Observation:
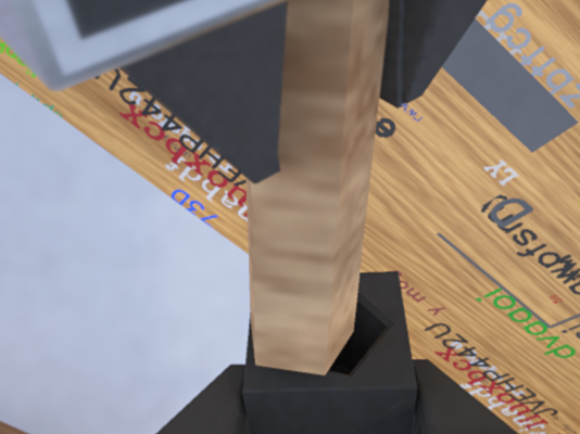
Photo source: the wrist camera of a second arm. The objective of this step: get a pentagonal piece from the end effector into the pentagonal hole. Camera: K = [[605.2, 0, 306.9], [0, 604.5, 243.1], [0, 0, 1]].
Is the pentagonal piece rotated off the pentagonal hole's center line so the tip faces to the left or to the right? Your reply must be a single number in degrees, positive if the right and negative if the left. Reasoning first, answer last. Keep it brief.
Tip at [298, 338]
50 mm back along its center line: [309, 29]
If it were straight, that would be at [273, 44]
The difference has a component of 35.9 px to the right
At about 8.96 px/mm, that's 35.9 / 8.96 = 4.0 mm
Its back end leans asin(4.0 / 50) = 5° that way, so its tip points to the left
Answer: -5
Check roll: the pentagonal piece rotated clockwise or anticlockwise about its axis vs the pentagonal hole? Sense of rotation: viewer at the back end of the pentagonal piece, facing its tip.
Anticlockwise
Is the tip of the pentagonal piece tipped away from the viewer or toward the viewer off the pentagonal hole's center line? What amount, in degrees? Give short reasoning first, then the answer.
If it were straight, the pentagonal piece would be seen about 40° from end-on
It's seen about 44° from end-on
Its back end leans 44 - 40 = 4° away from the viewer, so its tip points toward the viewer
Answer: 4° toward
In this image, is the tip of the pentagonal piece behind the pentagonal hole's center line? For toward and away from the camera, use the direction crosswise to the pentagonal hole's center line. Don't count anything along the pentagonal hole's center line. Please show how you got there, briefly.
Tip at [298, 338], pentagonal hole at [327, 325]
Gap along the axis ≈ 1.0 mm
Pushed straight in, it lands at [298, 342]
Its miss has a component of 15.8 px toward the viewer
Scale that way ≈ 4.65 px/mm
Offset = 15.8 / 4.65 = 3.4 mm
Answer: No
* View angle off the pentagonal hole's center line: 41°
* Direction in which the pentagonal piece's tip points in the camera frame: [-0.03, 0.80, 0.60]
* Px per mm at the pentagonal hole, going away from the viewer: 4.5
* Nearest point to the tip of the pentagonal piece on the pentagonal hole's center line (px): [327, 321]
